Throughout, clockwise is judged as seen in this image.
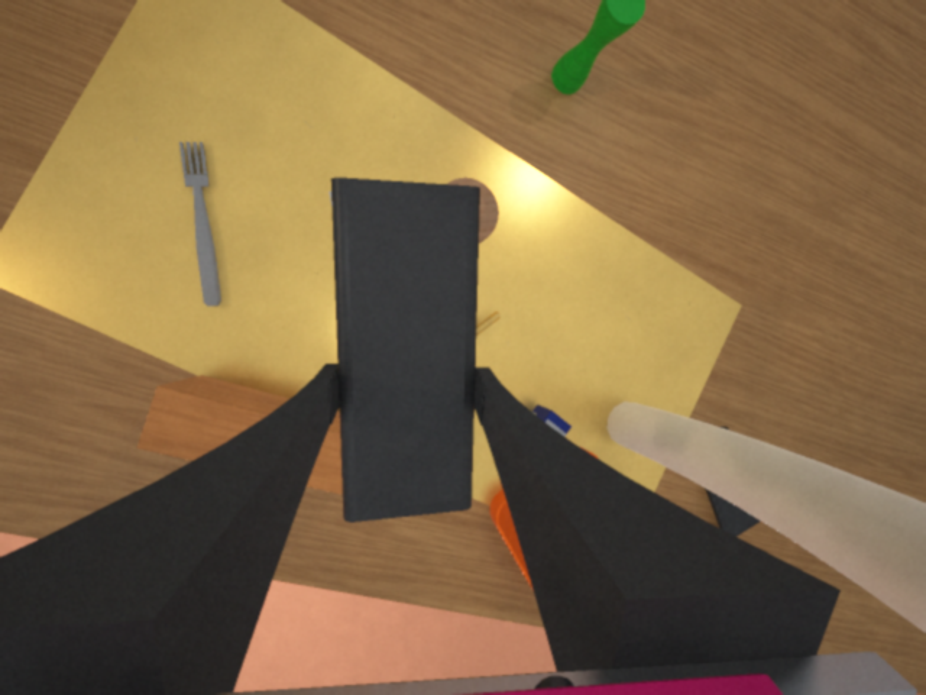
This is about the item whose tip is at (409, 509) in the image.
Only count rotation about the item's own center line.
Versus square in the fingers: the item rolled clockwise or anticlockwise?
Anticlockwise
